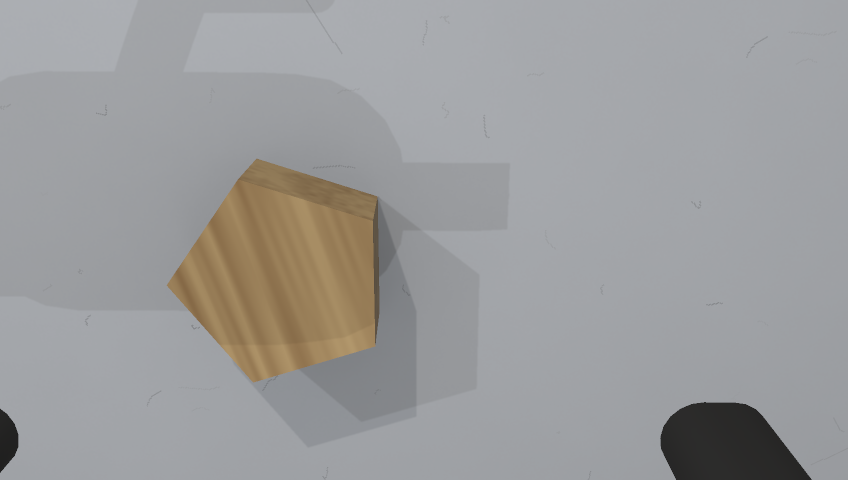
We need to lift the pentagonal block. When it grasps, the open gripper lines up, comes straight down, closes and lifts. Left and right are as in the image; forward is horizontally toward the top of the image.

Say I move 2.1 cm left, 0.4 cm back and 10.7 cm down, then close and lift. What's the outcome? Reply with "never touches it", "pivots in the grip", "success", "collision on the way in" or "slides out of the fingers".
success
